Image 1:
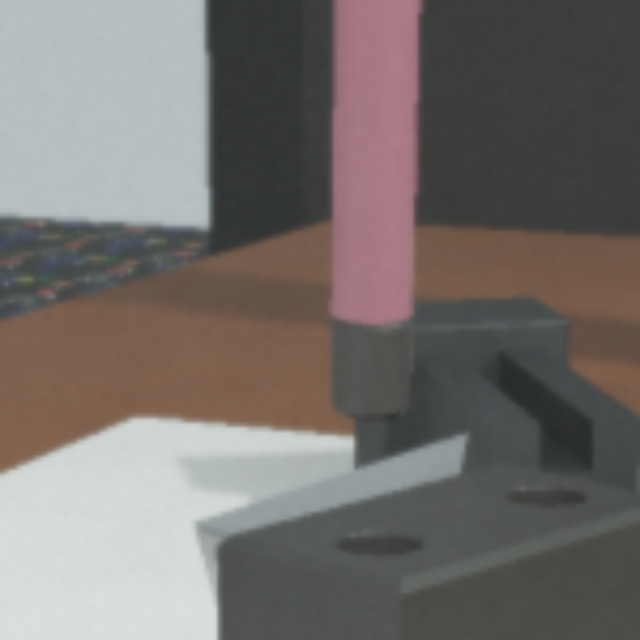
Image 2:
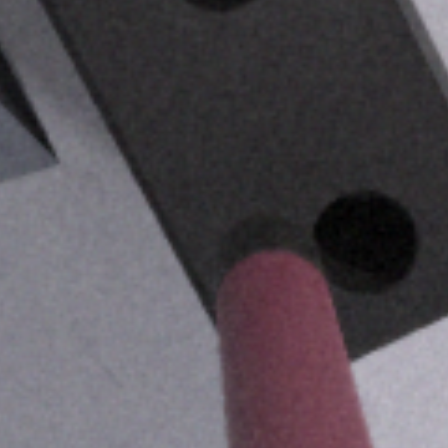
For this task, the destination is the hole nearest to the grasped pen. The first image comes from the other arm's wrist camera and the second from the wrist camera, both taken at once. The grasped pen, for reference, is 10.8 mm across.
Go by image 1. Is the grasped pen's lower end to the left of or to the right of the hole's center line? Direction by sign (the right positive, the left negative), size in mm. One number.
-1

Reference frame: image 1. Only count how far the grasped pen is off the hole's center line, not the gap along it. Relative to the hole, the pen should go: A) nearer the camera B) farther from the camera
A

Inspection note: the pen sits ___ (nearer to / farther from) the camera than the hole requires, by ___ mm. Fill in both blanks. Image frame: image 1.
Farther from, 10 mm

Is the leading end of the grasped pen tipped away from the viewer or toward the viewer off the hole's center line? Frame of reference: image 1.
Away

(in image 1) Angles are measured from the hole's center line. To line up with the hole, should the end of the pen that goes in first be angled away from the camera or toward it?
toward
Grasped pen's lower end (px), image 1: (370, 410)
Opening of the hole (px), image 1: (379, 543)
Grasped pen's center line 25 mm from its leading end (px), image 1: (373, 230)
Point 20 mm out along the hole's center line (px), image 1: (379, 396)
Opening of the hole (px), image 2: (363, 243)
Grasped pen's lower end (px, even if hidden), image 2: (265, 263)
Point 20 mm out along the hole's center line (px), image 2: (365, 297)
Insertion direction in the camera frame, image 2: [-0.01, -0.20, 0.98]
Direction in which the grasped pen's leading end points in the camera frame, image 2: [-0.11, -0.21, 0.97]
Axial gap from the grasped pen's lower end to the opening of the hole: 16 mm
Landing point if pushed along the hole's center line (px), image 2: (271, 223)
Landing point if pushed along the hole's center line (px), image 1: (369, 523)
